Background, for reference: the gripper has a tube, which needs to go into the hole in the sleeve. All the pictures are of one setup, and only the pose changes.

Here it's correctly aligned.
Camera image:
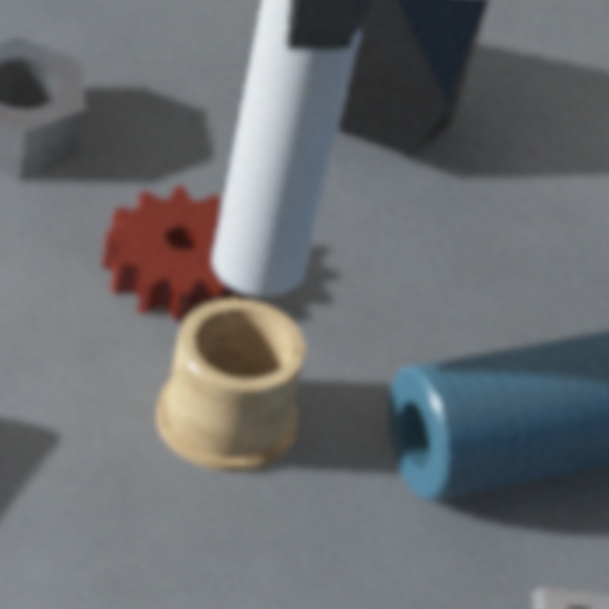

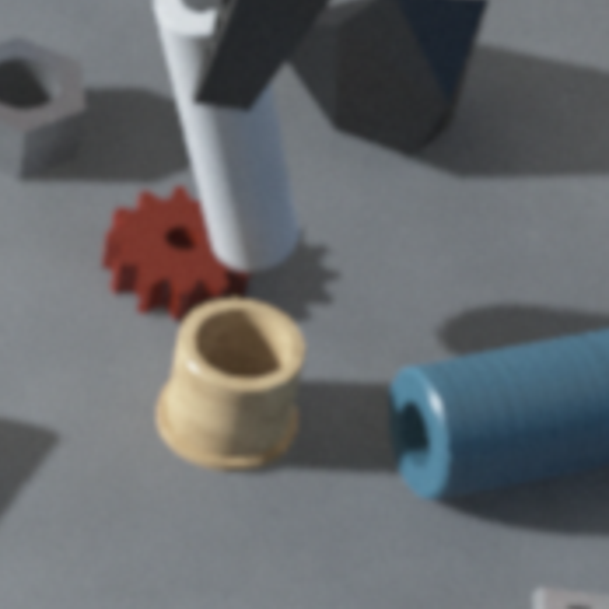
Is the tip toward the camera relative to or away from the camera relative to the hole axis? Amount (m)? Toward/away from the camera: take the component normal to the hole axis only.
0.033 m away
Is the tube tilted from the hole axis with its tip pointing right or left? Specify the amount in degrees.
12° right
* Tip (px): (255,233)
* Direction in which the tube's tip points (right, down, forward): [0.26, 0.42, 0.87]

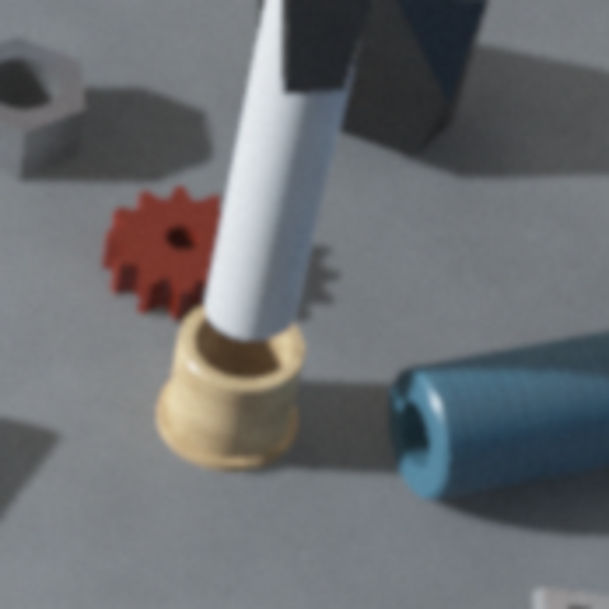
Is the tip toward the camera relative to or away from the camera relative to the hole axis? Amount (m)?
0.000 m
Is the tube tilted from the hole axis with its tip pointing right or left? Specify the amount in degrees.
0°
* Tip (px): (250,309)
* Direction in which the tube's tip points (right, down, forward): [-0.03, 0.67, 0.75]

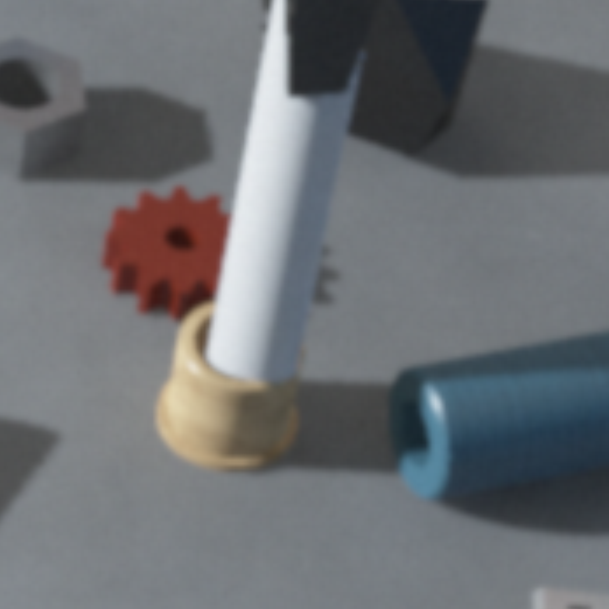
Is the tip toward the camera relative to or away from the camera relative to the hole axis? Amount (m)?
0.010 m toward
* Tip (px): (252,361)
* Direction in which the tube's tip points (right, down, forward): [-0.10, 0.87, 0.49]

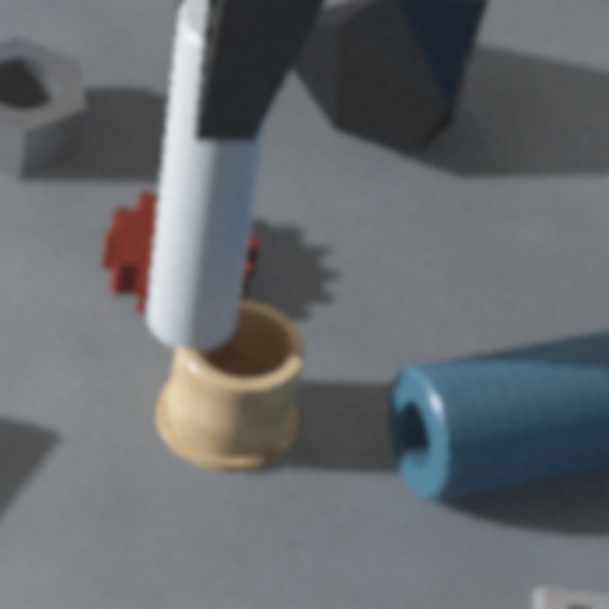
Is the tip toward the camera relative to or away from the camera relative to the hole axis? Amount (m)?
0.005 m away
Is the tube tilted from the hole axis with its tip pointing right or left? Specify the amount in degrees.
2° right
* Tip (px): (192,316)
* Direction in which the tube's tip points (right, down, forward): [0.04, 0.57, 0.82]

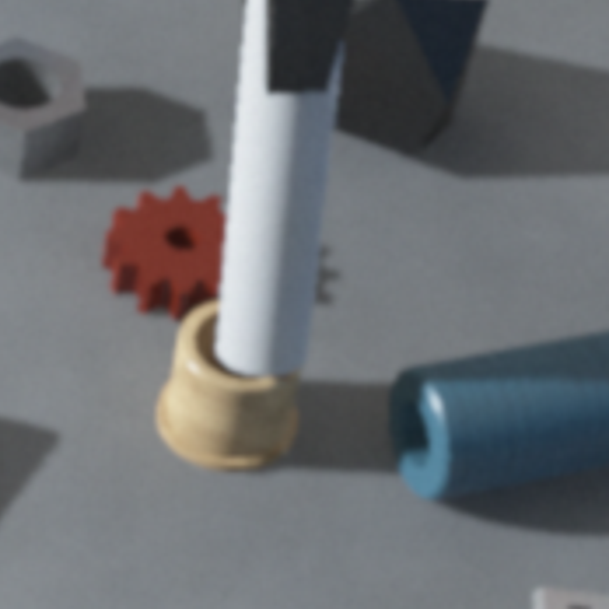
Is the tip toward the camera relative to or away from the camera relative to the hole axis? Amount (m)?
0.007 m toward
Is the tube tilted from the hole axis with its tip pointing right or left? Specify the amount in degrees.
5° right
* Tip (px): (262,351)
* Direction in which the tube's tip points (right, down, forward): [0.02, 0.79, 0.61]

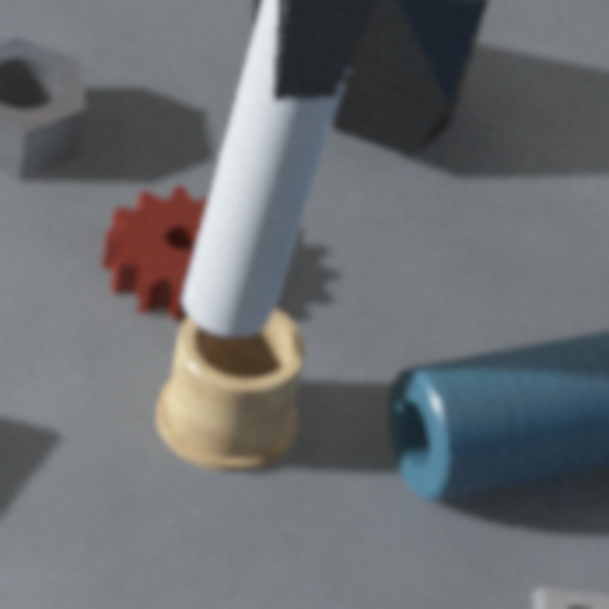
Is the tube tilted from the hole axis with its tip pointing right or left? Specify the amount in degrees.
3° left
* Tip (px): (228,304)
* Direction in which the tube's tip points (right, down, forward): [-0.08, 0.64, 0.77]

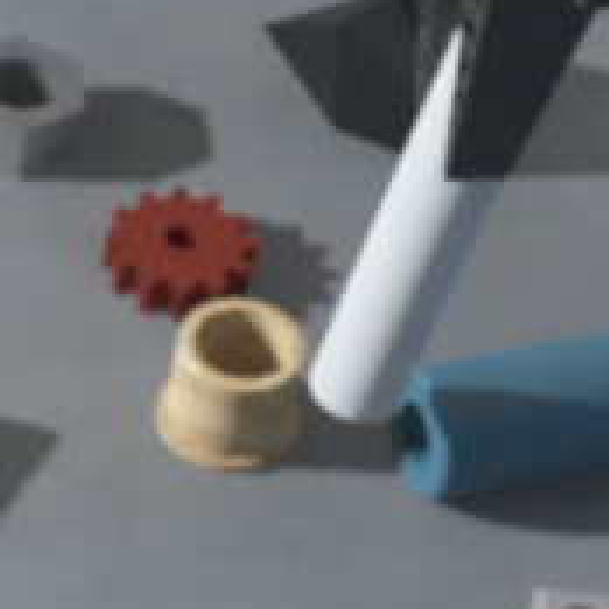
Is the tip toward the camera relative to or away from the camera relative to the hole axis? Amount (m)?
0.020 m toward
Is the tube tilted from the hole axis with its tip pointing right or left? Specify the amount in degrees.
7° left
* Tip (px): (355,389)
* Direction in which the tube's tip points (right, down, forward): [-0.16, 0.65, 0.74]
